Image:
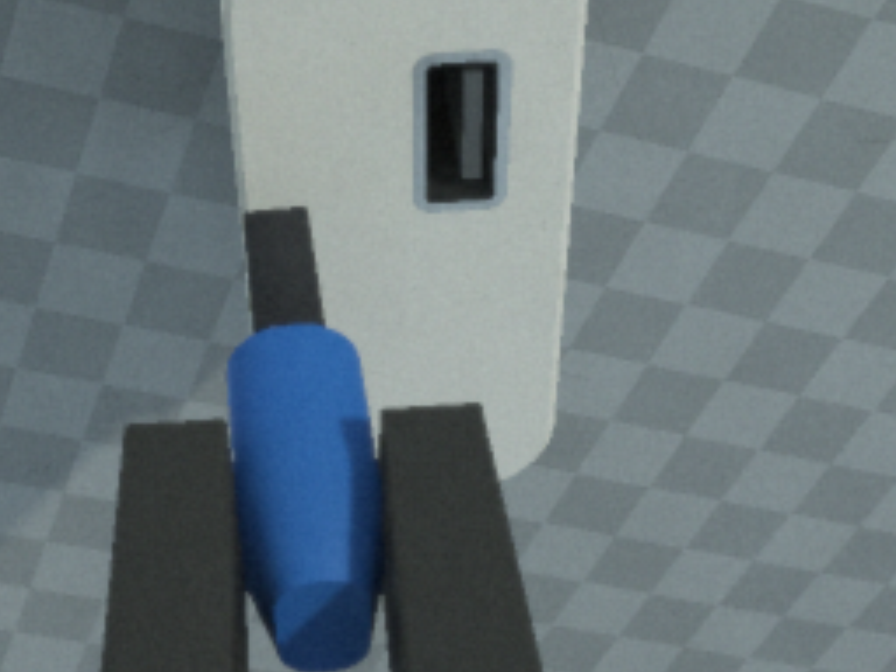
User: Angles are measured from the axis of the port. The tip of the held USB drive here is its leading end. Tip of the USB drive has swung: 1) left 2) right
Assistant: 1

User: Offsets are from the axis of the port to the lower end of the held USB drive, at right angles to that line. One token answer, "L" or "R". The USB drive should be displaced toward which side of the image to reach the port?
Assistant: R

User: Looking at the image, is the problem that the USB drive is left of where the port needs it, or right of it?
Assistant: It's left of it.

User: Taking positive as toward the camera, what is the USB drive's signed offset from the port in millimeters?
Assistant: -5.7 mm

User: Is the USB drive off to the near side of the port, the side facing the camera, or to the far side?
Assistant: far
